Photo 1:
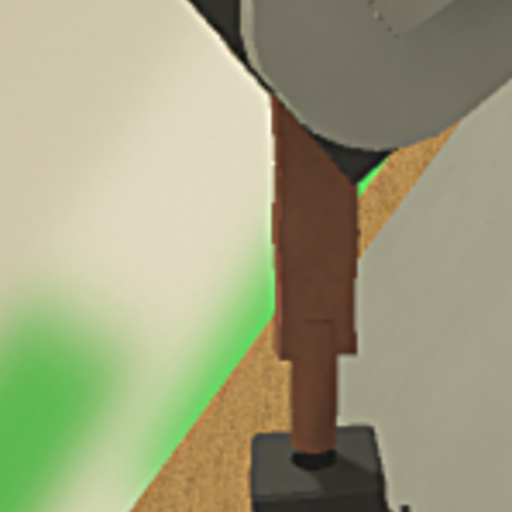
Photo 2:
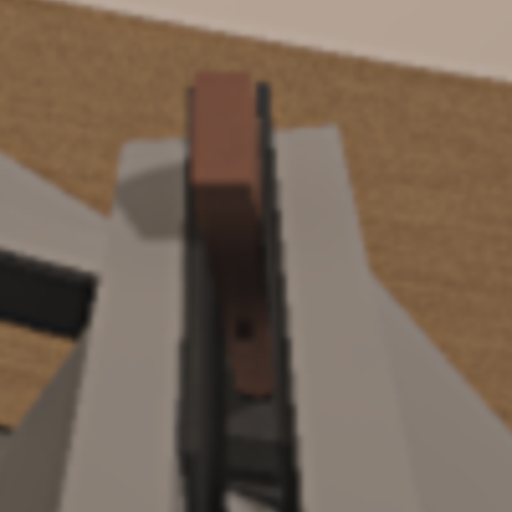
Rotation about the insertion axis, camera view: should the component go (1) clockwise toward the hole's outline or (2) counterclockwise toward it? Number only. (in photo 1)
1
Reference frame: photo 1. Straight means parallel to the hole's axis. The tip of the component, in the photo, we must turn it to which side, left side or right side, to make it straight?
right
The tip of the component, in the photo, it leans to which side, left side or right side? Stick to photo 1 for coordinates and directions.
left
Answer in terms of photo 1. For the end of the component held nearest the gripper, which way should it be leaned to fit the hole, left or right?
left
